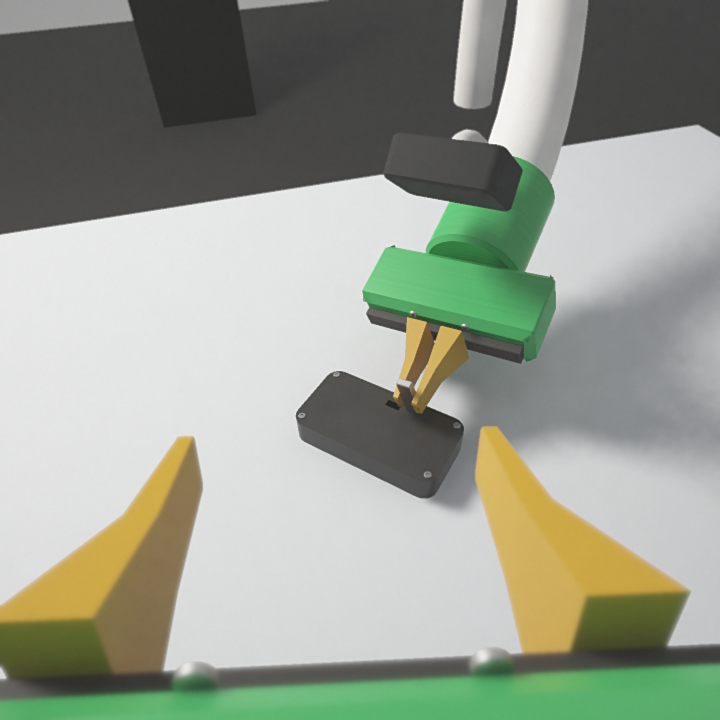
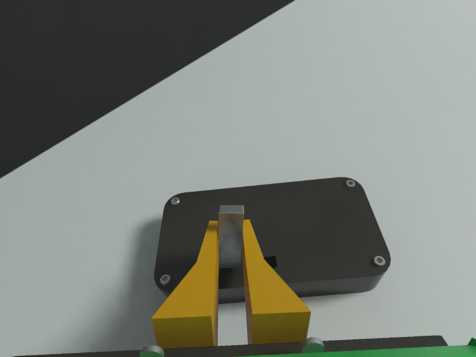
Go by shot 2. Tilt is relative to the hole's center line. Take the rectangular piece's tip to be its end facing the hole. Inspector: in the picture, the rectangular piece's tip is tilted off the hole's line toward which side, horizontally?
Left
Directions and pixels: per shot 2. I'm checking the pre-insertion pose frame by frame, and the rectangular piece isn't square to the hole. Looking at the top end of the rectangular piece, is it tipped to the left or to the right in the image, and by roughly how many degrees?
To the right, about 10°
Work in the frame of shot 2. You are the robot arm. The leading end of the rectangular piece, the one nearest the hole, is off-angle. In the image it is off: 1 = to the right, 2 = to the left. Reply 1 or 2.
2
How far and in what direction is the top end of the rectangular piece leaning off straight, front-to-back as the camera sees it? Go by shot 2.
11° away from the camera
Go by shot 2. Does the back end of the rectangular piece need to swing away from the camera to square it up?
No
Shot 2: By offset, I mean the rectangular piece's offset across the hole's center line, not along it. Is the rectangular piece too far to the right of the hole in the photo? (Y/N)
N
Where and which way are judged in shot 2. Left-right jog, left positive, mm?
-14 mm
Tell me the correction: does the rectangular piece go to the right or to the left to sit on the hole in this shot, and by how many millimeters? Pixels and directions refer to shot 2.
To the right, 14 millimeters
